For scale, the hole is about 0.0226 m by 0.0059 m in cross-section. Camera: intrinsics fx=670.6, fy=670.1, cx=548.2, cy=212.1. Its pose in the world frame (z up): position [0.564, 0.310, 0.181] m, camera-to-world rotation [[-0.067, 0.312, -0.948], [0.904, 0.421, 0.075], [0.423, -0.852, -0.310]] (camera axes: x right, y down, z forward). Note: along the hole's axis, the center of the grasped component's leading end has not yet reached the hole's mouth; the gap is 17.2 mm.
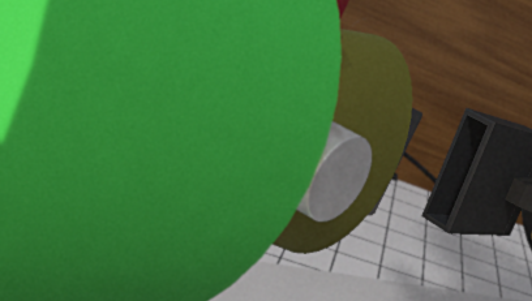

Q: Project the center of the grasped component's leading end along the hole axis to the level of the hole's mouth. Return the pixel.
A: [446, 169]
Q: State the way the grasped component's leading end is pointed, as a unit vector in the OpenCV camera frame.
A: [0.22, 0.05, 0.97]
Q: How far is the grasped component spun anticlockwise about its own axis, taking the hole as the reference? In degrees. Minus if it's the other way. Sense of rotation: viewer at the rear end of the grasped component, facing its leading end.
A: -0.1
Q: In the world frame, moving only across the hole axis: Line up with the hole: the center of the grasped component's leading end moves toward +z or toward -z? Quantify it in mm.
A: 1 mm +z
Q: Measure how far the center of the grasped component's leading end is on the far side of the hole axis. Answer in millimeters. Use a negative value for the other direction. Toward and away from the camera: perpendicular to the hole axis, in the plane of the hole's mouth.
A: +2
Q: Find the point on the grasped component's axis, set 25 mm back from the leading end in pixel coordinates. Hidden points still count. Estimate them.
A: [314, 138]
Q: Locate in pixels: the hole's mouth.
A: [456, 170]
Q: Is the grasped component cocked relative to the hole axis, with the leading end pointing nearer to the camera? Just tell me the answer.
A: no
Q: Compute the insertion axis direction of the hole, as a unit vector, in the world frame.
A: [-0.84, 0.53, -0.10]
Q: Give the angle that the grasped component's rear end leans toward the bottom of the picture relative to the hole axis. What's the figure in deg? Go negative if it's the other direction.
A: -2.7
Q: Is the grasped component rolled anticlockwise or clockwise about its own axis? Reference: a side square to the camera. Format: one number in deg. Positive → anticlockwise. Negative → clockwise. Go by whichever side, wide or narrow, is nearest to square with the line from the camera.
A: -11.7
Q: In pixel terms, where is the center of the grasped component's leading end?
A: [389, 159]
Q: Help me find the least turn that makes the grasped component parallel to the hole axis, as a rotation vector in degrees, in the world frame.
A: [6, 7, -14]
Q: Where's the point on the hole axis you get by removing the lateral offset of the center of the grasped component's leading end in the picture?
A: [399, 160]
